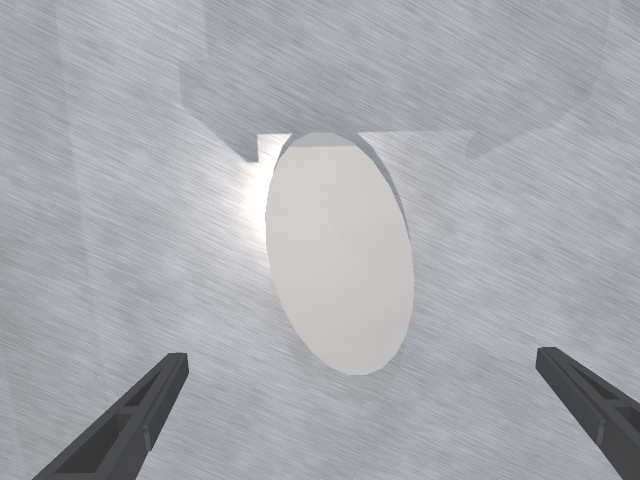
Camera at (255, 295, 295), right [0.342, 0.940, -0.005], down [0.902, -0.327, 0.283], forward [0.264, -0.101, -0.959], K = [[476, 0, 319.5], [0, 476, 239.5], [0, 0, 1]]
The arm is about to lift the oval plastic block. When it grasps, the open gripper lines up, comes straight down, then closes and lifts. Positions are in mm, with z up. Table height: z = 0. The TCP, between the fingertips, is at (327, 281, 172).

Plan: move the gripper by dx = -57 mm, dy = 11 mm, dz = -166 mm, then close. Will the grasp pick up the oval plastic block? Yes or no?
No

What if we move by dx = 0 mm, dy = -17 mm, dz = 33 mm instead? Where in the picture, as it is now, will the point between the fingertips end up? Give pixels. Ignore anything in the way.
(301, 459)

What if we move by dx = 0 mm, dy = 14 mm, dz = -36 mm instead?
(389, 295)

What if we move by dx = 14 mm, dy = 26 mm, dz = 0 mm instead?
(462, 372)

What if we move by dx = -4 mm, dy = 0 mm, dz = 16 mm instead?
(361, 380)

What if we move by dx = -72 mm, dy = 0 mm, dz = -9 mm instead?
(273, 119)

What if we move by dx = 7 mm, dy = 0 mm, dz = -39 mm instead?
(359, 321)
